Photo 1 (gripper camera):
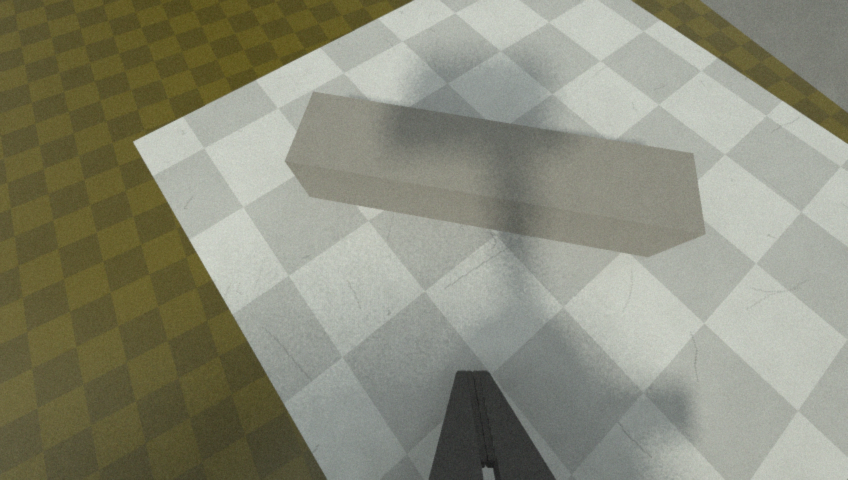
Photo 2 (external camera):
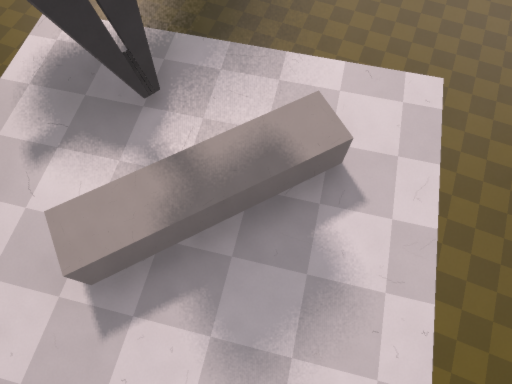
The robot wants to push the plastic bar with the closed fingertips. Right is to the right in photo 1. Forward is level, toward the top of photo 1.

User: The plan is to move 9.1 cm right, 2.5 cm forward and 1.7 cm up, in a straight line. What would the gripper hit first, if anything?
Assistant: Nothing
